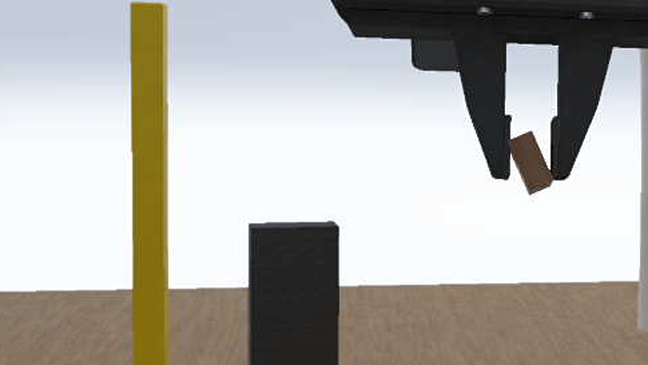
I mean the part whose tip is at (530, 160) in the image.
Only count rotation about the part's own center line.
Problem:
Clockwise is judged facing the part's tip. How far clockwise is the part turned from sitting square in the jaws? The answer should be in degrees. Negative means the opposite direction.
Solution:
-25
